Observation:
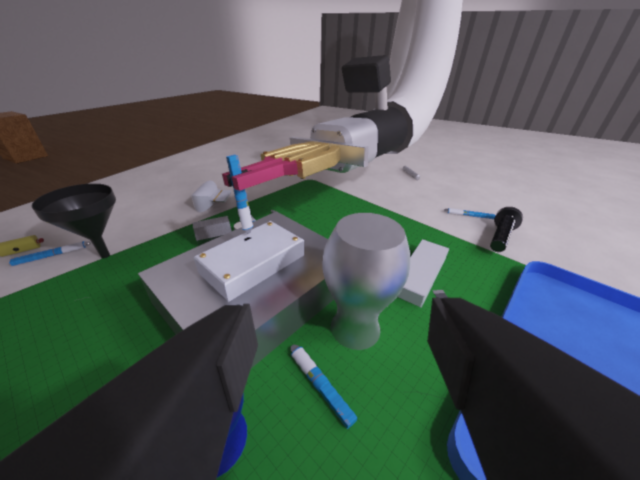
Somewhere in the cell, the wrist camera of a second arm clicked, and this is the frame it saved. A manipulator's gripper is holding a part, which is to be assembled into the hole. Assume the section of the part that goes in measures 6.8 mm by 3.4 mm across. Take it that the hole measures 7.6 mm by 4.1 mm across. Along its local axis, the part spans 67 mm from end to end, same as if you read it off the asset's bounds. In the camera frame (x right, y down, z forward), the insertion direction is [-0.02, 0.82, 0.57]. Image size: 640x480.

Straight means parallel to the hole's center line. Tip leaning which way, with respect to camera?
Toward the camera.
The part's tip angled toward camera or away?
toward
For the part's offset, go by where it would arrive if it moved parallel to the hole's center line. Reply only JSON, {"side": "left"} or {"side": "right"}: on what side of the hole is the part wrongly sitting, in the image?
{"side": "right"}
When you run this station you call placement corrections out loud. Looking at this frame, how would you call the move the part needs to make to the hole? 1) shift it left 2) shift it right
1
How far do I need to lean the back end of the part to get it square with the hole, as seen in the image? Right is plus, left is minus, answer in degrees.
3°
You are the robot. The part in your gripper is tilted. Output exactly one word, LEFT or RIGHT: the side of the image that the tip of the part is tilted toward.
RIGHT
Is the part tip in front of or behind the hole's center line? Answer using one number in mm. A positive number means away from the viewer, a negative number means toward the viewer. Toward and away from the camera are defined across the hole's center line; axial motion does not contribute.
+3.9
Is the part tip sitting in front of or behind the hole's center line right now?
Behind
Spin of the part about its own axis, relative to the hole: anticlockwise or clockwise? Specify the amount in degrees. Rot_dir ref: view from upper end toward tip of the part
Hard to tell from this view: probably between 10 degrees clockwise and 43 degrees anticlockwise. I'd look again from closer, or from another side.
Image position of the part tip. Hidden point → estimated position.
(248, 233)
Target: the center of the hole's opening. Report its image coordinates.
(247, 238)
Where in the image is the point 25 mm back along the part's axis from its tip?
(243, 207)
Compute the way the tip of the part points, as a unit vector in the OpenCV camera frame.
[0.06, 0.86, 0.52]
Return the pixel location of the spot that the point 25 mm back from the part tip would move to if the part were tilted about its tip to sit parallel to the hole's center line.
(245, 208)
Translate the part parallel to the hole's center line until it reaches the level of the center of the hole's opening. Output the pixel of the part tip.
(249, 236)
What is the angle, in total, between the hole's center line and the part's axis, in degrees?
6
